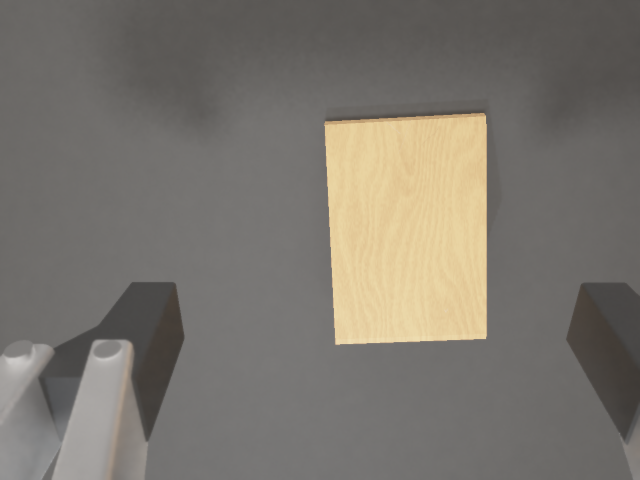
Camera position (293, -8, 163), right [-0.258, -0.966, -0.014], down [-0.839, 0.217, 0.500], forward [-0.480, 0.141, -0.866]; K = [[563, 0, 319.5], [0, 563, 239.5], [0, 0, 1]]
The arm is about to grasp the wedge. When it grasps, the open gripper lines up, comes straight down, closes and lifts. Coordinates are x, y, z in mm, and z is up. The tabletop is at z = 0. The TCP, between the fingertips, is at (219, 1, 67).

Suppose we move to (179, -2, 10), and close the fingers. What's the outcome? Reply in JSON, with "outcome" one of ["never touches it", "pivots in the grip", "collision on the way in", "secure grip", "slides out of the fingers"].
{"outcome": "secure grip"}

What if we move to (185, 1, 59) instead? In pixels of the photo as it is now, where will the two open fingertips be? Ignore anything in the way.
(237, 395) and (567, 397)

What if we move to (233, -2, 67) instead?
(168, 254) and (586, 254)

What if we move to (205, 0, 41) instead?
(226, 293) and (544, 293)
